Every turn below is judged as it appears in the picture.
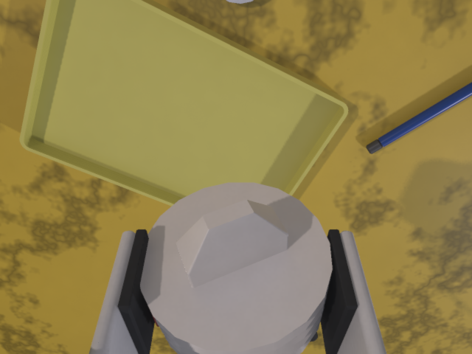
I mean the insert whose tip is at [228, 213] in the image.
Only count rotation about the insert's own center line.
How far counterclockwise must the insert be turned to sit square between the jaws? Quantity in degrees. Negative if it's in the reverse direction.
-22
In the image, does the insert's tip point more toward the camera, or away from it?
toward
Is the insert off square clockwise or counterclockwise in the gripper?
counterclockwise
